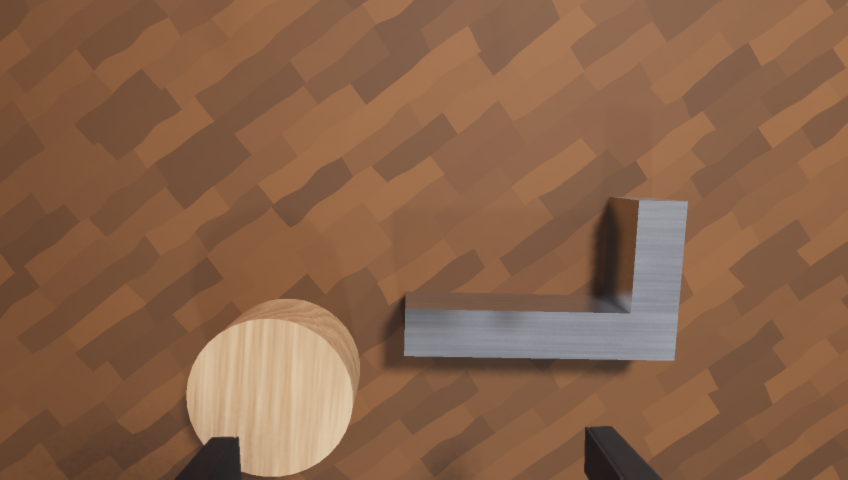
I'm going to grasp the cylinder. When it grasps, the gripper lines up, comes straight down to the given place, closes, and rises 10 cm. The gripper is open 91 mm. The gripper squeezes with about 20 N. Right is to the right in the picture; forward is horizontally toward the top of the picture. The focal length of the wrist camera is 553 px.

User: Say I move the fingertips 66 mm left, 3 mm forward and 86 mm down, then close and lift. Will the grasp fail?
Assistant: No.

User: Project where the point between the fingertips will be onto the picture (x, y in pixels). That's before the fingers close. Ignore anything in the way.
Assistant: (252, 345)

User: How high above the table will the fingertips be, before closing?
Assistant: 14 mm
